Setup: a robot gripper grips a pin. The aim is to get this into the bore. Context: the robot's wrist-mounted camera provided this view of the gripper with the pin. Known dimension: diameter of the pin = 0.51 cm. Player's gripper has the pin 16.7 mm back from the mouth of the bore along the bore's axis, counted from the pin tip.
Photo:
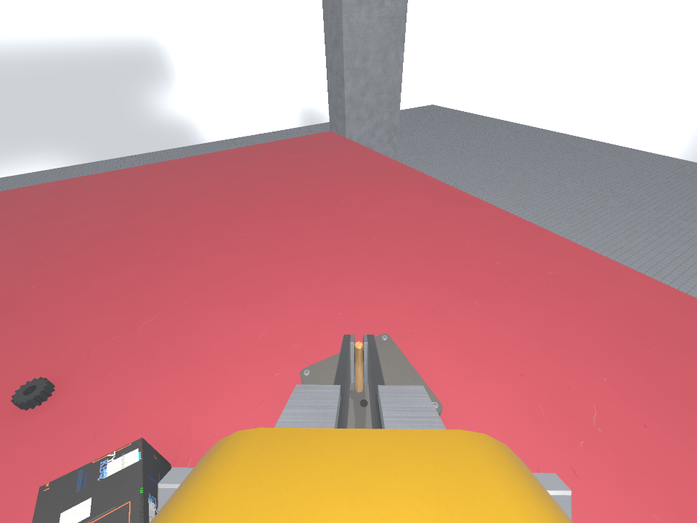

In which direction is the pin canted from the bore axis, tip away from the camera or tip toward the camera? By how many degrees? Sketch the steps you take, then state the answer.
If it were straight, the pin would be seen about 29° from end-on
It's seen about 29° from end-on
Its back end leans 29 - 29 = 0°
=> 0°
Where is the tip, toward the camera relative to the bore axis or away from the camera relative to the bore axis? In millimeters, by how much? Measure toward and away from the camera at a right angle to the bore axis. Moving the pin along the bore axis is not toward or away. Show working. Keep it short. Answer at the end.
Tip at (359, 389), bore at (363, 403)
Gap along the axis ≈ 16.7 mm
Pushed straight in, it lands at (359, 401)
Its miss has a component of 1.7 px away from the camera
Scale that way ≈ 1.36 px/mm
Offset = 1.7 / 1.36 = 1.2 mm
=> 1.2 mm away
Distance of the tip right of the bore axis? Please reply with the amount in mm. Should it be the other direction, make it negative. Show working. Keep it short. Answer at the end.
Tip at (359, 389), bore at (363, 403)
Gap along the axis ≈ 16.7 mm
Pushed straight in, it lands at (359, 401)
Its miss has a component of 4.5 px left
Scale that way ≈ 1.37 px/mm
Offset = 4.5 / 1.37 = 3.3 mm
=> -3.3
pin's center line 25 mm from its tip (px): (359, 369)
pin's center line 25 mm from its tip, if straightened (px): (359, 369)
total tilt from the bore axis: 0°
